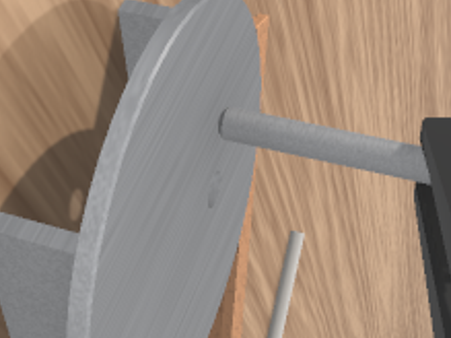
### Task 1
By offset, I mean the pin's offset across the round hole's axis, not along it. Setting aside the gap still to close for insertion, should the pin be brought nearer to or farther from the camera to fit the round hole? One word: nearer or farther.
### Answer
farther
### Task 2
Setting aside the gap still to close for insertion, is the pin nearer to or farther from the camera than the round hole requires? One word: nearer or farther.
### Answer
nearer
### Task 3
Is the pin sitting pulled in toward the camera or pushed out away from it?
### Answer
Pulled in toward the camera, 5.2 mm.
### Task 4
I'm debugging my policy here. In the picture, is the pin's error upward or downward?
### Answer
Upward
